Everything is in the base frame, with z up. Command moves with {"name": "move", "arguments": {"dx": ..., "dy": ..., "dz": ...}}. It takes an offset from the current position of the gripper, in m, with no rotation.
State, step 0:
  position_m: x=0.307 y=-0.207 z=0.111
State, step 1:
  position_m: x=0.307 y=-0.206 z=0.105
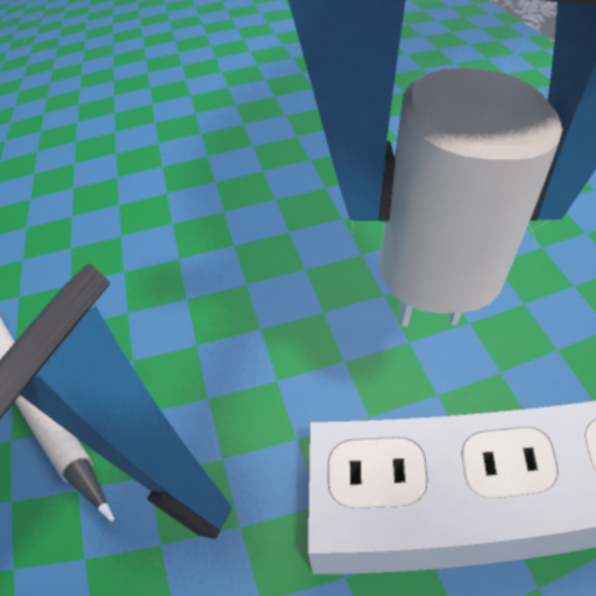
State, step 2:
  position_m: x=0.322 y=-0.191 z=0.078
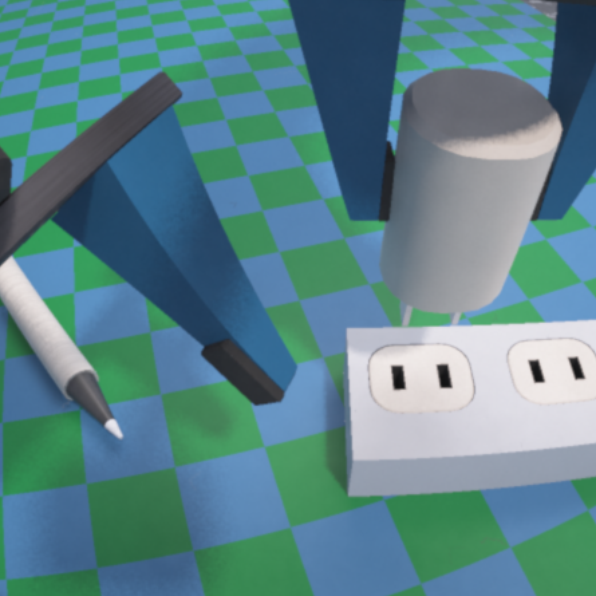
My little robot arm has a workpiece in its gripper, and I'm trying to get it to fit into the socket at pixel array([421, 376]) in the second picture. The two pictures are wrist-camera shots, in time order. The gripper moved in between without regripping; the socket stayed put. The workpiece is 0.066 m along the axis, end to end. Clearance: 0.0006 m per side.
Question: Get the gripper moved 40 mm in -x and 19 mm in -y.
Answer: {"name": "move", "arguments": {"dx": -0.040, "dy": -0.019, "dz": 0.000}}
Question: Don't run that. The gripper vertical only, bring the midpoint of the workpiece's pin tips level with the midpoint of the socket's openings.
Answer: {"name": "move", "arguments": {"dx": 0.000, "dy": 0.000, "dz": -0.018}}
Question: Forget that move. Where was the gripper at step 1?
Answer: x=0.307 y=-0.206 z=0.105
